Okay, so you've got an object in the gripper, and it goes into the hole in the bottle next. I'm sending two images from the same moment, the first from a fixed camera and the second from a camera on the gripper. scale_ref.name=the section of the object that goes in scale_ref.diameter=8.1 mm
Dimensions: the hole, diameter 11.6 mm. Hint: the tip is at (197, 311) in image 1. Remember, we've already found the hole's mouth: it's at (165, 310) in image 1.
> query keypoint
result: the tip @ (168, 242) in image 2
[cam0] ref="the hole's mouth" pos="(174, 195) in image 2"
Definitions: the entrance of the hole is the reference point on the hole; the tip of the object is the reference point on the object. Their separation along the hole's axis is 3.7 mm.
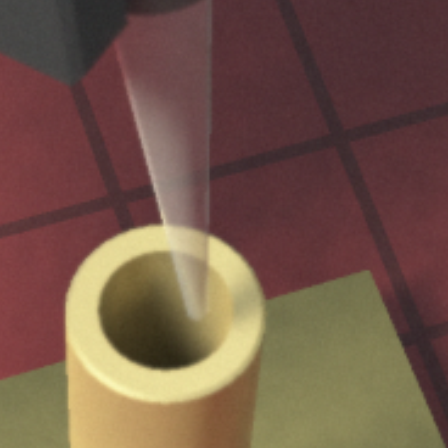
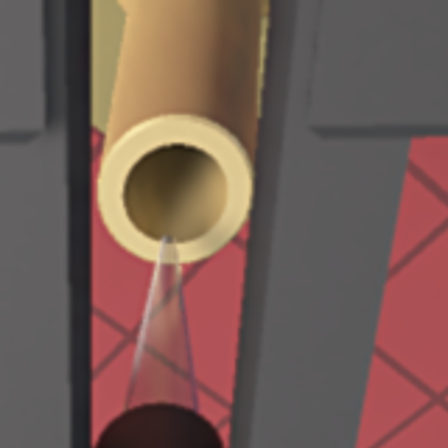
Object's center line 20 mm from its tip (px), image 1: (178, 163)
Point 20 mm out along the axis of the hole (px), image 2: (163, 305)
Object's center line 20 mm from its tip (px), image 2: (164, 330)
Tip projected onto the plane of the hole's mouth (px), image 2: (170, 223)
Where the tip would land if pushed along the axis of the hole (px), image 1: (196, 332)
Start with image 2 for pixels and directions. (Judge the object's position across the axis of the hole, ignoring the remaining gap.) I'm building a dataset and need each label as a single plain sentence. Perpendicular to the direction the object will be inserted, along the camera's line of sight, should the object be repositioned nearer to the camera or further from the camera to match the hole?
It should be repositioned nearer to the camera.
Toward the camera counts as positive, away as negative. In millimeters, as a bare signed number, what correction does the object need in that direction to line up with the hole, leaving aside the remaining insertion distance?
3.3
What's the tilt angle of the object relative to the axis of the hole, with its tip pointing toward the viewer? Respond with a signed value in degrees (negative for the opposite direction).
-9
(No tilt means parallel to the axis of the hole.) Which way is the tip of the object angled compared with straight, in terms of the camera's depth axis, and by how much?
Away from the camera, 9°
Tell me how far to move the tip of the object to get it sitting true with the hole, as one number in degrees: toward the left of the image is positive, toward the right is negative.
-2°
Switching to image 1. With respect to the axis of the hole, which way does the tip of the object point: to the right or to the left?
Right
